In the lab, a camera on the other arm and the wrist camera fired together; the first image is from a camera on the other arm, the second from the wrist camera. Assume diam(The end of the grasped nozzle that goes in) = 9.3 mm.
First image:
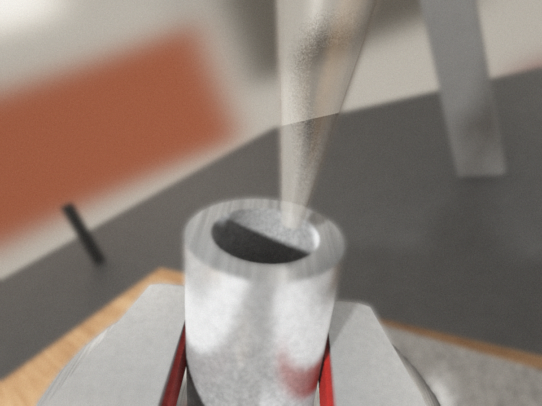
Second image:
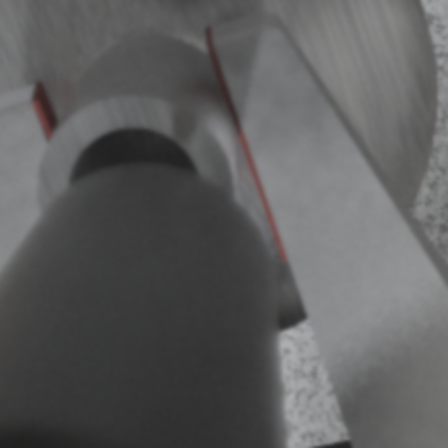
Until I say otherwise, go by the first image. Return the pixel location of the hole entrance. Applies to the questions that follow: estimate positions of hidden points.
[265, 232]
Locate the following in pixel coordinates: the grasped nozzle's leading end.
[291, 224]
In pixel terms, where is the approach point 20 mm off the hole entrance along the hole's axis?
[285, 16]
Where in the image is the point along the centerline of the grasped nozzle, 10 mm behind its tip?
[308, 119]
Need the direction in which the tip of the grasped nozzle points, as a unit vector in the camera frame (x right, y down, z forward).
[-0.13, 0.94, 0.32]
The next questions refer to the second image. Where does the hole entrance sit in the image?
[134, 191]
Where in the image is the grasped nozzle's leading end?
[168, 210]
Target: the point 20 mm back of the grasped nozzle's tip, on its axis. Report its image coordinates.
[150, 273]
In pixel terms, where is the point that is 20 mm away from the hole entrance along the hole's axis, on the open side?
[111, 283]
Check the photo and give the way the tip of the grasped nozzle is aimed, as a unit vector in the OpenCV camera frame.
[0.10, -0.14, 0.99]
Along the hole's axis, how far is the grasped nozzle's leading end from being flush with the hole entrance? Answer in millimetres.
2 mm
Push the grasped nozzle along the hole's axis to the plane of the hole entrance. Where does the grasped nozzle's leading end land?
[169, 201]
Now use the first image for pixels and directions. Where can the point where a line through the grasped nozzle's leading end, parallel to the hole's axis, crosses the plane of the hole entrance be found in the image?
[289, 243]
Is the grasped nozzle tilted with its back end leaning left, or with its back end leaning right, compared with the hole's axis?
right
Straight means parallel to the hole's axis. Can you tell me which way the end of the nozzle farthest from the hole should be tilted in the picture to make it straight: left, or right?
Left
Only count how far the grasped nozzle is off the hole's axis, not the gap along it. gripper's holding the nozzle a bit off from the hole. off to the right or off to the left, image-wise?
to the right
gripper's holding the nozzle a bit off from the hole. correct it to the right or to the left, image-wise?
to the left
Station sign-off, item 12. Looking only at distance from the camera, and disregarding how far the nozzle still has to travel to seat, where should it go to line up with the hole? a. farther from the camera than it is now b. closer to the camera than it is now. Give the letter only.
a
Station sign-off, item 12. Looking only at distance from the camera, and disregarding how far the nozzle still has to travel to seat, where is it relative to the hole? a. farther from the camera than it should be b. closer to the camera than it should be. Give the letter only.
b
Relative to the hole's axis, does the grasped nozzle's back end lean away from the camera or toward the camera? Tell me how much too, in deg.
away, 7 degrees
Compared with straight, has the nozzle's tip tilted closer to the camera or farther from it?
Closer to the camera.
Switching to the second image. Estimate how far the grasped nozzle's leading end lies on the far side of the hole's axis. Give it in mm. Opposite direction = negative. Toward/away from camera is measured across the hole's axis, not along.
0
